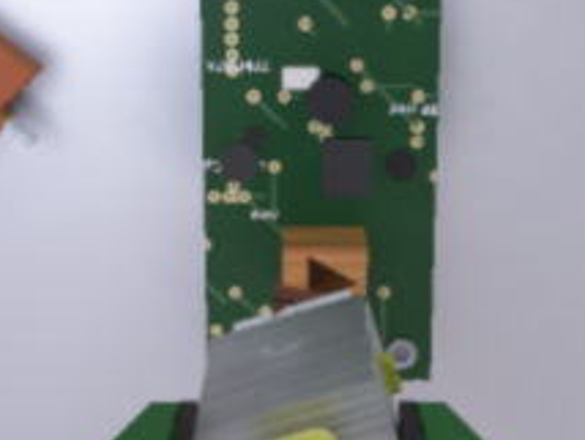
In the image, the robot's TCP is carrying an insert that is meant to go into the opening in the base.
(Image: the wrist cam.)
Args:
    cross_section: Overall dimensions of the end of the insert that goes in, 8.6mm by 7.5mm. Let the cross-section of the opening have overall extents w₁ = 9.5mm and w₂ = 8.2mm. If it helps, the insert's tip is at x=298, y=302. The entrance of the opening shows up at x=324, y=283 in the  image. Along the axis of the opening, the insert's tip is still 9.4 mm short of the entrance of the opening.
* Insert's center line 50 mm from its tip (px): x=298, y=431
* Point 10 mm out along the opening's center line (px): x=325, y=302
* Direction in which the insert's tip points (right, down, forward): [0.00, -0.27, 0.96]
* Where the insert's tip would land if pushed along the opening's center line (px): x=298, y=284
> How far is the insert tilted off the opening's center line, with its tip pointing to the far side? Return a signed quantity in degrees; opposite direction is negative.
0
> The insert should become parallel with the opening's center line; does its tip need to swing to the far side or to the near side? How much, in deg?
0°
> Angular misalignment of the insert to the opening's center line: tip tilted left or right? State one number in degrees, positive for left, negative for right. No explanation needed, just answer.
0
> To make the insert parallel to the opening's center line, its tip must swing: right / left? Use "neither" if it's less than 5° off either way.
neither
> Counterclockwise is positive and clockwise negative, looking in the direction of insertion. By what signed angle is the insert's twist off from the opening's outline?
+18°
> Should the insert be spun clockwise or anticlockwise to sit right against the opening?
clockwise
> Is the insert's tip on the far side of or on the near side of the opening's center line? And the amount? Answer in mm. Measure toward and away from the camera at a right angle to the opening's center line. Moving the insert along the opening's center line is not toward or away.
0 mm
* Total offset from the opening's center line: 4 mm
